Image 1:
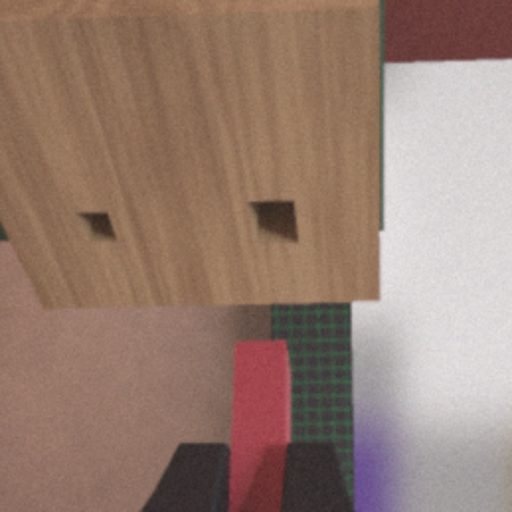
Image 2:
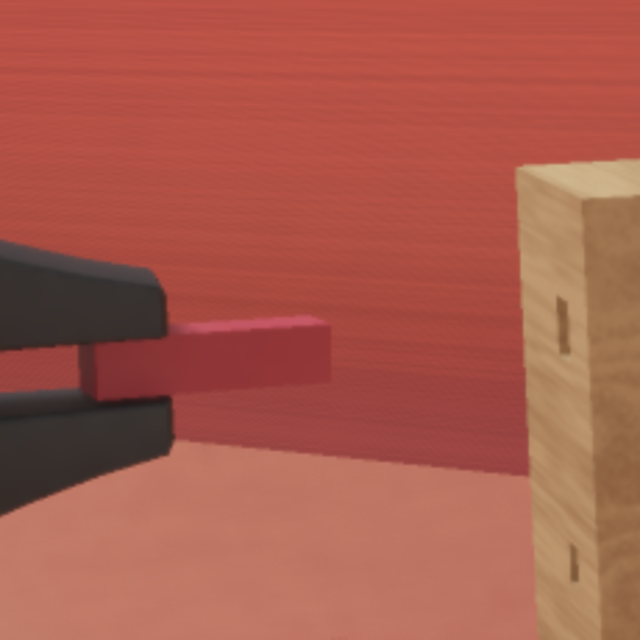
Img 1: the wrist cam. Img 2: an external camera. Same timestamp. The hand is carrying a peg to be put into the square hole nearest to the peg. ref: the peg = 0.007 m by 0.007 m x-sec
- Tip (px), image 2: (321, 348)
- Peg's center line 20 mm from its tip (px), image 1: (261, 479)
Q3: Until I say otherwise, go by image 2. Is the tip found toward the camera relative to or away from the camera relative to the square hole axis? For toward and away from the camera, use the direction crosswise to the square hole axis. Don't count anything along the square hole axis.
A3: Toward
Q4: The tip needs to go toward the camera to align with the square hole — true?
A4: No
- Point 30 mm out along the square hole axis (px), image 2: (314, 347)
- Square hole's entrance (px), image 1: (274, 222)
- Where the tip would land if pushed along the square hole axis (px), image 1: (278, 239)
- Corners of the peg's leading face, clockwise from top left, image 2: (311, 315), (331, 323), (331, 382), (311, 373)
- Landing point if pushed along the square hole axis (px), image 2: (567, 329)
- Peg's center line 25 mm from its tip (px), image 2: (110, 363)
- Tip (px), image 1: (263, 355)
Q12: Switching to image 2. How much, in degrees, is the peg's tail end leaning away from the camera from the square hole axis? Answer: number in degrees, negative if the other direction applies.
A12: -13
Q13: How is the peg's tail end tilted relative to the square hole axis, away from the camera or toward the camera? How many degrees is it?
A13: Toward, 13°
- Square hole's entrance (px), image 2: (563, 328)
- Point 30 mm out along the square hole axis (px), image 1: (258, 341)
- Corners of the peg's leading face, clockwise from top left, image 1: (235, 340), (285, 339), (290, 369), (242, 371)
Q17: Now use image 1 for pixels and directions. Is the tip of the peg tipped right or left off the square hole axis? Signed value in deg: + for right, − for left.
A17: -5
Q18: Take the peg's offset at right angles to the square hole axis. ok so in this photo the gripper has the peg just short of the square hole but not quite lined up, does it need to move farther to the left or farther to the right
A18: farther to the left
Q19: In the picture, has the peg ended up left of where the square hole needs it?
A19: No
